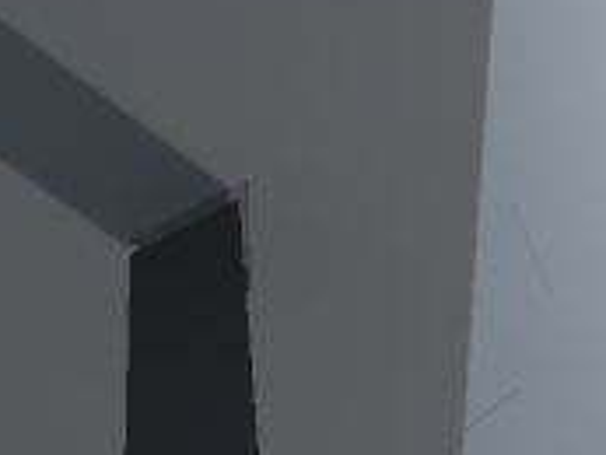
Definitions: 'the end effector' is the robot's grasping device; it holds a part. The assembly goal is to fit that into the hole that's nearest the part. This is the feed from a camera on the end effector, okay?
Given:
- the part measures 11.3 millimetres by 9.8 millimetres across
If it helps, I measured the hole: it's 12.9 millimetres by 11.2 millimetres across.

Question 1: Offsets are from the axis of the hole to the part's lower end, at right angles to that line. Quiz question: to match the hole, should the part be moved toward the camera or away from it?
Toward it

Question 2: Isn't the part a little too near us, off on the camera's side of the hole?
No

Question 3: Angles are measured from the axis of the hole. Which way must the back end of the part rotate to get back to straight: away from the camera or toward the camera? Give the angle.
Away from the camera, 4°

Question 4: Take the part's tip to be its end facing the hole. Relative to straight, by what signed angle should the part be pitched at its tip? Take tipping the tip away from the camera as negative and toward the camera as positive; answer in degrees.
+4°
